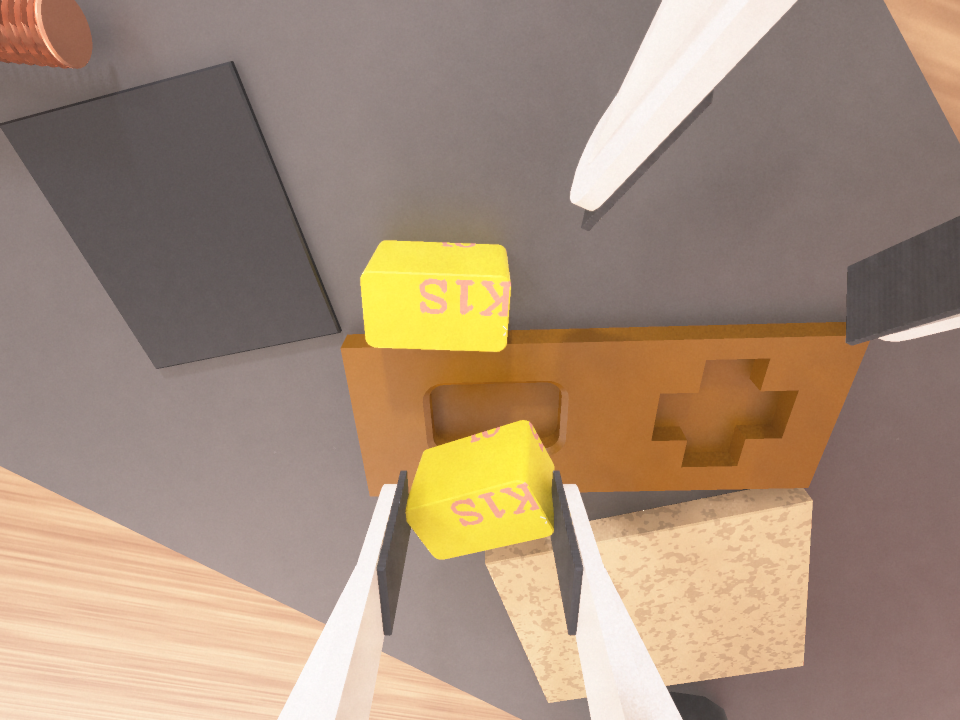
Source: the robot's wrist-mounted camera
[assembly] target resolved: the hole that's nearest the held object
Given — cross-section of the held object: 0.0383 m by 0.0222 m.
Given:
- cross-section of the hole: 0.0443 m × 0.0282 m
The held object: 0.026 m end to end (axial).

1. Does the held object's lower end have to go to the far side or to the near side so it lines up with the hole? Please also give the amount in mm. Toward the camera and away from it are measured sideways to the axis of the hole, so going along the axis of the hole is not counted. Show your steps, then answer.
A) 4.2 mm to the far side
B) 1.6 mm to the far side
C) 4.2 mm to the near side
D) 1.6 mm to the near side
Leading end at (487, 460), hole at (495, 421)
Gap along the axis ≈ 14.3 mm
Pushed straight in, it lands at (487, 431)
Its miss has a component of 9.8 px to the far side
Scale that way ≈ 2.32 px/mm
Offset = 9.8 / 2.32 = 4.2 mm
So: C
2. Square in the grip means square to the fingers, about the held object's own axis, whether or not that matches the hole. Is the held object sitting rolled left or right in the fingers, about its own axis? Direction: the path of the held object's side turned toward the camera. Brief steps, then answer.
Across its leading end, its midline runs from (436, 474) to (543, 444)
Square in the fingers, that would run from (428, 454) to (548, 465)
So it's rolled about 27° left
So: Left
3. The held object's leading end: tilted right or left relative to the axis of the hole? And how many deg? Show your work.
Leading end at (487, 460)
20 mm back along its center line: (479, 508)
If it were straight, that would be at (488, 508)
The difference has a component of 8.9 px left
At about 3.51 px/mm, that's 8.9 / 3.51 = 2.5 mm
Its tail end leans asin(2.5 / 20) = 7° that way, so its leading end points right
So: 7 degrees right
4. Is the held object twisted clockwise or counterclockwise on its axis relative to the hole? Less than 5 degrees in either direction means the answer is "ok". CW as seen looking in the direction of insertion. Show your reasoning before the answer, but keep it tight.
Across its leading end, its midline runs from (436, 474) to (543, 444)
Matched to the hole, that would run from (429, 456) to (548, 464)
So it's rolled about 25° counterclockwise
So: Counterclockwise
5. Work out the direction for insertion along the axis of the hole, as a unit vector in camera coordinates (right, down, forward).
[0.00, -0.51, 0.86]
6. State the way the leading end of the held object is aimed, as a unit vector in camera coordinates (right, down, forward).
[0.13, -0.51, 0.85]
